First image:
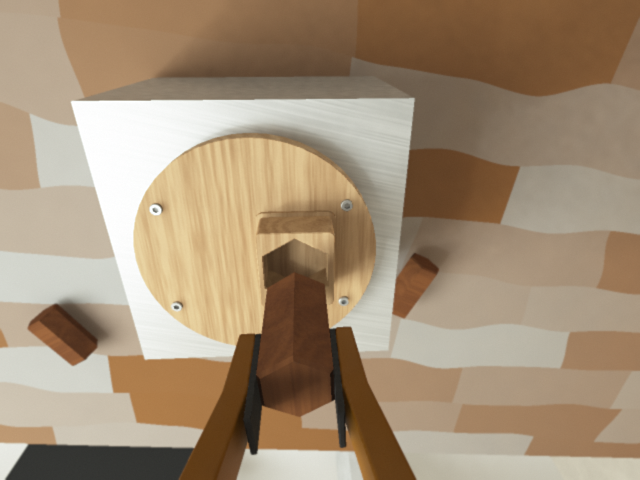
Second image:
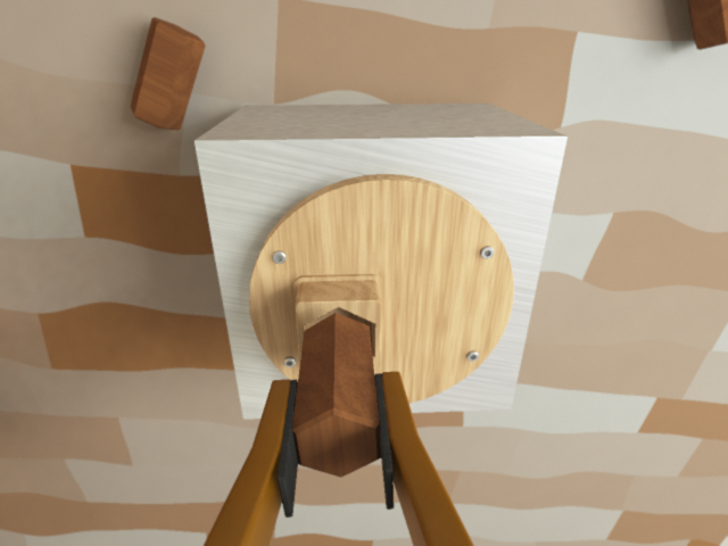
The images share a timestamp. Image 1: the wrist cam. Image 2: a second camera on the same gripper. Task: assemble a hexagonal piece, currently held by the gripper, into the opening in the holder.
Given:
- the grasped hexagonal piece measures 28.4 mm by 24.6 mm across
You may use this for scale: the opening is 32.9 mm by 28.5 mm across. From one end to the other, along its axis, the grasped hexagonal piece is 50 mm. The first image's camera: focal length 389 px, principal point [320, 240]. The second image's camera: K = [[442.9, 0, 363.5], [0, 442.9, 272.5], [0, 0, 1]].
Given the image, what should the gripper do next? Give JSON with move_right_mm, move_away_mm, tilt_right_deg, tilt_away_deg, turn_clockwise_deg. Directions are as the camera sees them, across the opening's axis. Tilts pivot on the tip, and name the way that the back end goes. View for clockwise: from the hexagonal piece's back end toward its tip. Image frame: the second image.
{"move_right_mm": 0.5, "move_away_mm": 7.3, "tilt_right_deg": 0, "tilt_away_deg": 0, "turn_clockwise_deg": 3}

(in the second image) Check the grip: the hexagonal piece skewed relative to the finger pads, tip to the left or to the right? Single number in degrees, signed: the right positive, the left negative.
0
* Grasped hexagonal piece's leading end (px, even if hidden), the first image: [297, 297]
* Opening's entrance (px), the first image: [296, 271]
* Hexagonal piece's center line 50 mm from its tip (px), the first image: [296, 390]
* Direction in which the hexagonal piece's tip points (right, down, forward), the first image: [-0.05, -0.46, 0.88]
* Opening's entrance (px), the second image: [339, 341]
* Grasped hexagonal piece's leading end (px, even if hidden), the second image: [338, 341]
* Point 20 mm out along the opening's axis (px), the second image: [339, 374]
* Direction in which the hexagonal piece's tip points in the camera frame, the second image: [-0.05, -0.46, 0.88]
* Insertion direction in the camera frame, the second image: [-0.05, -0.46, 0.88]
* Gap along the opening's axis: 10 mm
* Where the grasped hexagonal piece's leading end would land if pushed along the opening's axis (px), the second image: [338, 327]
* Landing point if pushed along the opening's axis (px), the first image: [297, 285]

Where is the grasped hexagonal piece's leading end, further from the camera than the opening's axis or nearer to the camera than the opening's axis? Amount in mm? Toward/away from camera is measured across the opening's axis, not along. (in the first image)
Further, 7 mm

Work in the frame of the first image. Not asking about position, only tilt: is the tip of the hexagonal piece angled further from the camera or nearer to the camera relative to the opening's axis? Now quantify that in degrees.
0°
